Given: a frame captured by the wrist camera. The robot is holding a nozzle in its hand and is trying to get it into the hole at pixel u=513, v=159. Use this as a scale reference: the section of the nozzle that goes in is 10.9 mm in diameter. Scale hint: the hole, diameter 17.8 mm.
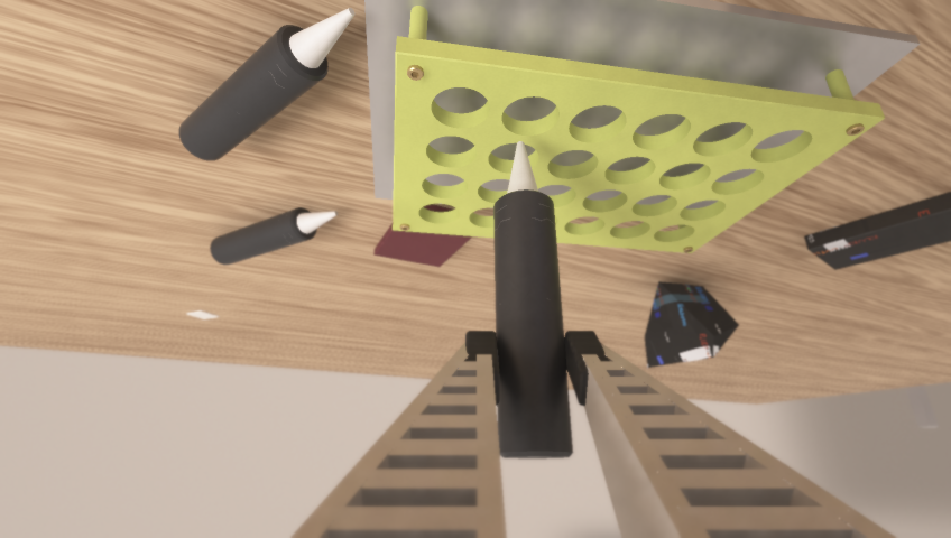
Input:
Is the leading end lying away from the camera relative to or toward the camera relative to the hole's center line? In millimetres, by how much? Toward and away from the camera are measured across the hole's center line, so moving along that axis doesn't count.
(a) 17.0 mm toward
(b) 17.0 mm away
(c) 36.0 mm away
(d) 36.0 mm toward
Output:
a
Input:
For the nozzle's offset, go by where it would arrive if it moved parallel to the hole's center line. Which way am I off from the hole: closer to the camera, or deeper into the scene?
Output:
Closer to the camera.
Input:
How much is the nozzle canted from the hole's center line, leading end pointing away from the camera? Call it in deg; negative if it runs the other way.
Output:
1
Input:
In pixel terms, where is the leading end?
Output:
[520, 143]
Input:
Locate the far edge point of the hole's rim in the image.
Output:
[514, 173]
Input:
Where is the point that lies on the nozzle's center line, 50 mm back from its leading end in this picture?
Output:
[527, 292]
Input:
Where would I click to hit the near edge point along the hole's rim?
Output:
[512, 143]
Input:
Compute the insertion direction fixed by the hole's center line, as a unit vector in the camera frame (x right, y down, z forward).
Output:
[0.00, -0.92, 0.38]
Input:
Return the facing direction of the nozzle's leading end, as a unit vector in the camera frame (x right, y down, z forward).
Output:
[0.00, -0.91, 0.40]
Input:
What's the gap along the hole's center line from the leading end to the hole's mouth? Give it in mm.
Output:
6.5 mm
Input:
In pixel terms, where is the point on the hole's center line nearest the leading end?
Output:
[514, 174]
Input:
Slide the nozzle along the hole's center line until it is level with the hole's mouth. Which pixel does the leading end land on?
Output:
[519, 126]
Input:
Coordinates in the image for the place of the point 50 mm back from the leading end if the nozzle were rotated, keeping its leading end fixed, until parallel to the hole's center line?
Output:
[526, 293]
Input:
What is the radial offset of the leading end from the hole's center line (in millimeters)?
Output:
17.2 mm
